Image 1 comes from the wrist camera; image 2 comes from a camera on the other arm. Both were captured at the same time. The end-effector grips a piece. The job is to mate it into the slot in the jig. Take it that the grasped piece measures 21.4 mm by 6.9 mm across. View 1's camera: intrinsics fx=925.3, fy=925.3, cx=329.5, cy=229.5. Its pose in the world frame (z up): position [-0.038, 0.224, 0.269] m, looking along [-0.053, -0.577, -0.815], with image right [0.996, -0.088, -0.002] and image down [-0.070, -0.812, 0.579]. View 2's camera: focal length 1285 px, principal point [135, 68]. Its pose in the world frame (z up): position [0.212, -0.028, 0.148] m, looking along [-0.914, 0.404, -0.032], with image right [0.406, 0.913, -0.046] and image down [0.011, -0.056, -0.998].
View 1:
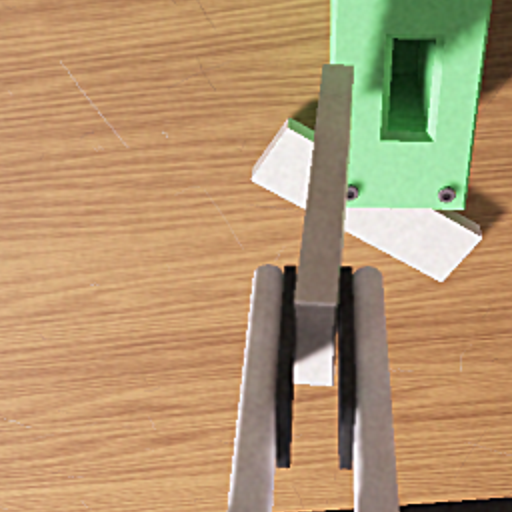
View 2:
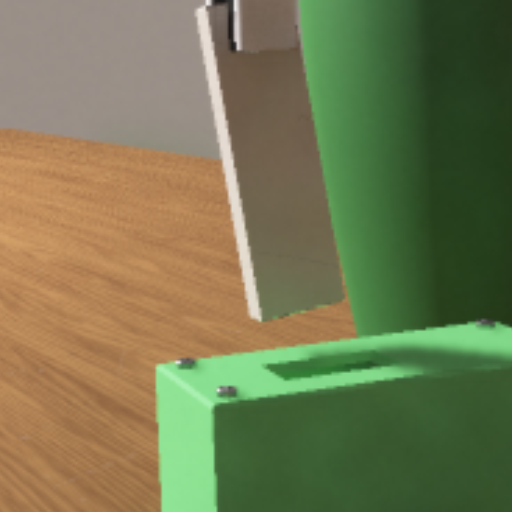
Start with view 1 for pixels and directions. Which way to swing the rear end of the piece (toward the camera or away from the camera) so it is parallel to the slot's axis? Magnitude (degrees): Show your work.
Leading end at [337, 103]
50 mm back along its center line: [323, 254]
If it were straight, that would be at [338, 230]
The difference has a component of 24.4 px away from the camera
At about 4.34 px/mm, that's 24.4 / 4.34 = 5.6 mm
Its rear end leans asin(5.6 / 50) = 6° that way, so its leading end points toward the camera
Final answer: 6° toward
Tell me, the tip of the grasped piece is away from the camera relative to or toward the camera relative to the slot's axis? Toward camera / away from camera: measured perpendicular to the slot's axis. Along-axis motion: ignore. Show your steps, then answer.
View 1: leading end at [337, 103], slot at [411, 90]
View 2: leading end at [298, 309], slot at [331, 364]
Let g be the gap along the axis, d the offset away from view 1's camera, and s the offset to the right in view 1
s ≈ -17.3 mm
In view 1 it looks 0.3 mm out along the axis: 0.46 g + 0.89 d + 0.08 s = 0.3
In view 2 it looks 12.5 mm out along the axis: 0.97 g - 0.14 d - 0.22 s = 12.5
Solving: g = 8.6 mm, d = -2.6 mm
Final answer: Toward
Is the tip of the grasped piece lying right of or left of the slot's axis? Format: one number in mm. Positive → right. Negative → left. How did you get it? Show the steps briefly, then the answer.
Leading end at [337, 103], slot at [411, 90]
Gap along the axis ≈ 8.6 mm
Pushed straight in, it lands at [337, 86]
Its miss has a component of 73.5 px left
Scale that way ≈ 4.24 px/mm
Offset = 73.5 / 4.24 = 17.3 mm
Final answer: -17.3
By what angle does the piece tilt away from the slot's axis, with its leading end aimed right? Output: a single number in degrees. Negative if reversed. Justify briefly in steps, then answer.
Leading end at [337, 103]
50 mm back along its center line: [323, 254]
If it were straight, that would be at [338, 230]
The difference has a component of 18.4 px left
At about 5.35 px/mm, that's 18.4 / 5.35 = 3.4 mm
Its rear end leans asin(3.4 / 50) = 4° that way, so its leading end points right
Final answer: 4
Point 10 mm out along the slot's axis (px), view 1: [414, 110]
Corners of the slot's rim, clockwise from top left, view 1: [393, 41], [436, 42], [427, 135], [387, 134]
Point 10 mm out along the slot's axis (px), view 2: [329, 319]
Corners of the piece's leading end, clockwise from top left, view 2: [250, 318], [332, 297], [345, 301], [262, 322]
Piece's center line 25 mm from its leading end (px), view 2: [279, 203]
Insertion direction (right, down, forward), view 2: [0.05, 1.00, 0.03]
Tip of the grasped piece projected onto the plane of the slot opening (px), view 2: [299, 346]
